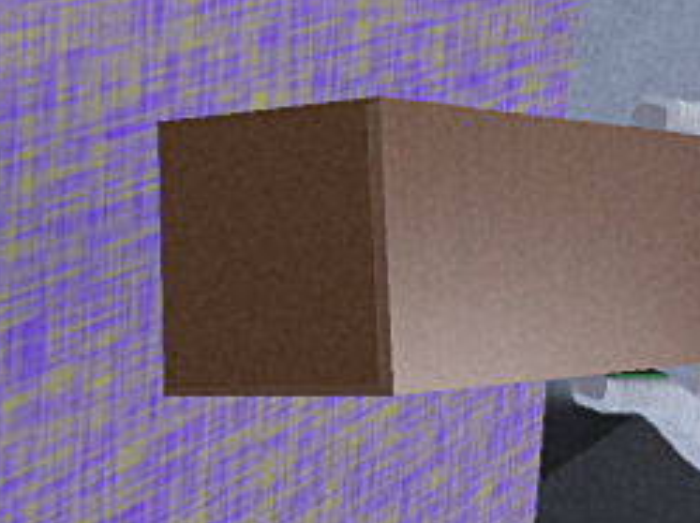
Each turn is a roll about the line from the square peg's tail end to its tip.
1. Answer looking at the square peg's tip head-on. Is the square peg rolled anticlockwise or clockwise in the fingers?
Anticlockwise
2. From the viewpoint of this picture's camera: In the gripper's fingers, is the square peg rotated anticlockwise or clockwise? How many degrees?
17° anticlockwise
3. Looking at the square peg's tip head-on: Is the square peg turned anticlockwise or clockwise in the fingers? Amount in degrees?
17° anticlockwise
